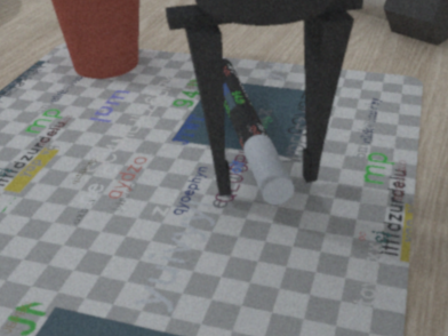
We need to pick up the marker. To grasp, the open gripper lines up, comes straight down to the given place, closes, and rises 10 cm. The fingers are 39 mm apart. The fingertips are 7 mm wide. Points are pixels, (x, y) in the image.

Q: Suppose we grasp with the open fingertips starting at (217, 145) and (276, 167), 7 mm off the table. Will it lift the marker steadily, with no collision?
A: No.
